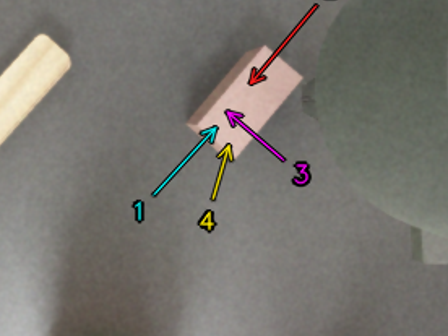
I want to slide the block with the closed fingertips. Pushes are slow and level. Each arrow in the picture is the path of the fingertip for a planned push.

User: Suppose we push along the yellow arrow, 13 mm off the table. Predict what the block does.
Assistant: It slides along with almost no turn.
